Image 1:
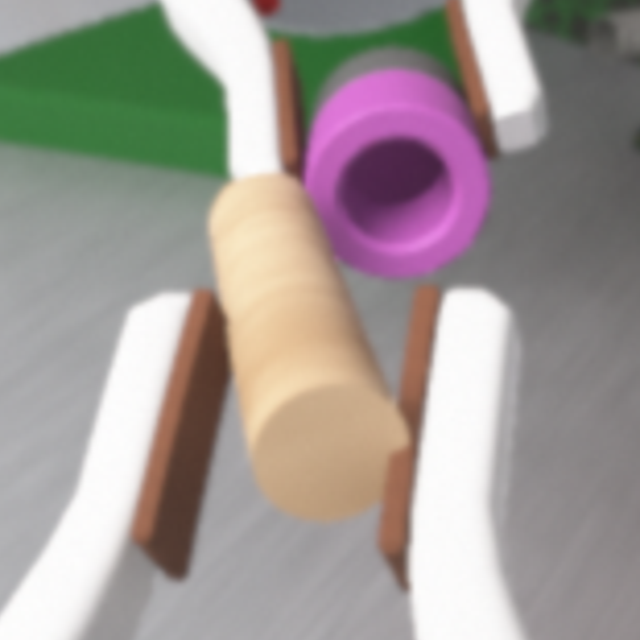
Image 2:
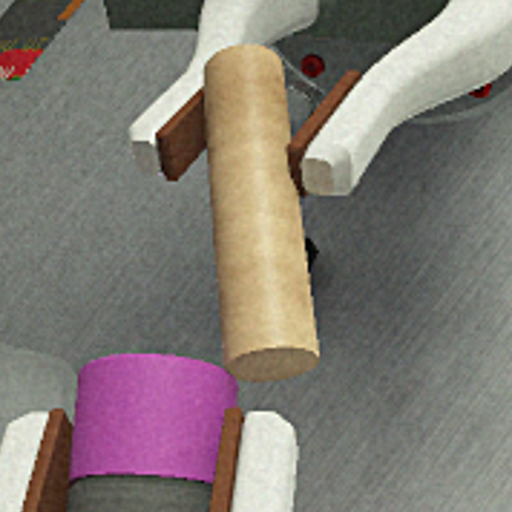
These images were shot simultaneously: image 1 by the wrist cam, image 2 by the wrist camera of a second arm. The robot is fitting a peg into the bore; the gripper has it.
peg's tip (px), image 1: [264, 223]
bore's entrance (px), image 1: [398, 195]
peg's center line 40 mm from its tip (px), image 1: [323, 429]
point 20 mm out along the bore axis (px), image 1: [407, 280]
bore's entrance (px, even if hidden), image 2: [158, 378]
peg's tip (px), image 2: [272, 365]
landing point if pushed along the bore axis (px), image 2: [271, 374]
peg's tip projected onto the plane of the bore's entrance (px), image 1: [265, 219]

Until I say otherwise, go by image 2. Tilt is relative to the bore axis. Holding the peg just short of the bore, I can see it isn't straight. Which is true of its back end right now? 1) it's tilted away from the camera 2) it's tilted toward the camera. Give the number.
1

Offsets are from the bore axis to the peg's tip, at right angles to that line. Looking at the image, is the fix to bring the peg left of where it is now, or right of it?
The fix is to bring it left.

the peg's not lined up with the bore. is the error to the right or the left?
to the right

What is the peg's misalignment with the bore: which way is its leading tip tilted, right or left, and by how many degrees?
Right, 9 degrees

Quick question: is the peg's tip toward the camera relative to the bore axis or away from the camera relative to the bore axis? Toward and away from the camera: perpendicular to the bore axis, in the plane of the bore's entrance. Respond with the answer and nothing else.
toward

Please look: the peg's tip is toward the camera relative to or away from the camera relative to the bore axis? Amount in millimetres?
toward, 4.4 mm

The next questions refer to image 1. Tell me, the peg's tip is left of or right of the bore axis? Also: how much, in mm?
left, 13.3 mm

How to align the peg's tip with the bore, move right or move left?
right
